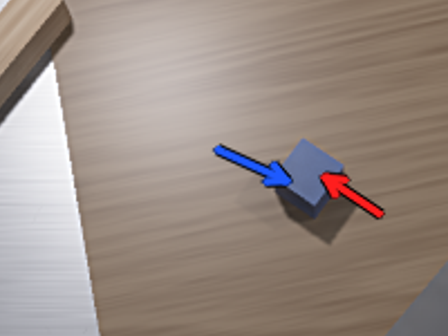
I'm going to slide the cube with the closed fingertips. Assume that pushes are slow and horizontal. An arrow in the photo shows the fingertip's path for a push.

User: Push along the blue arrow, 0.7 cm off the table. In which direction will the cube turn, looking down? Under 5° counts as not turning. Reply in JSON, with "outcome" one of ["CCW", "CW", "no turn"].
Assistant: {"outcome": "CCW"}
